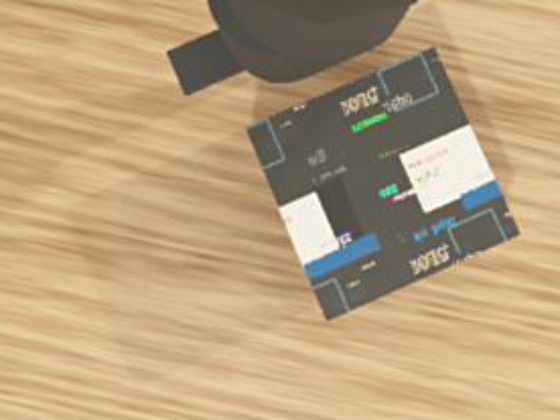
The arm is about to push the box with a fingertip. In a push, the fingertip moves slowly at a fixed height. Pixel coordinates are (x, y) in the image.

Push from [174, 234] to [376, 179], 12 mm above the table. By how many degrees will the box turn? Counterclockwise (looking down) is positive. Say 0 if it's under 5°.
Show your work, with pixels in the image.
In the image, it goes mostly right.
The center of mass is at [376, 180].
The push's line passes through the center of mass.
Pushing right, through the center of mass, slides it with almost no turn.
Answer: 0
